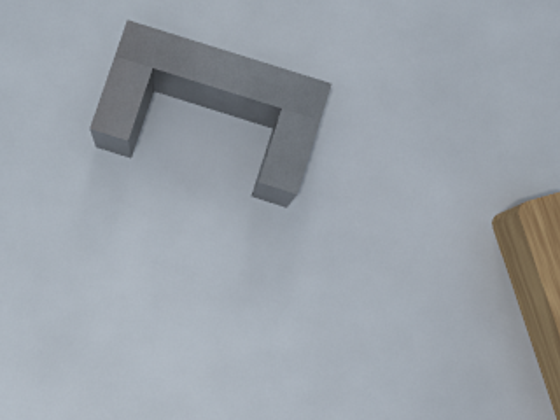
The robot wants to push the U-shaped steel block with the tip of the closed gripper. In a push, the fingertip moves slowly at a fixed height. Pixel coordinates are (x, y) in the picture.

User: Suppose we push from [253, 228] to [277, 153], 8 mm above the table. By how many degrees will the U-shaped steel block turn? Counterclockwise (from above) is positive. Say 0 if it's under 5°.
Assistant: 23

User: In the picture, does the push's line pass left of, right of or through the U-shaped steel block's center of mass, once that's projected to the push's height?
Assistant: Right of it

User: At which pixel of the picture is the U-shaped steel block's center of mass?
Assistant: [213, 104]
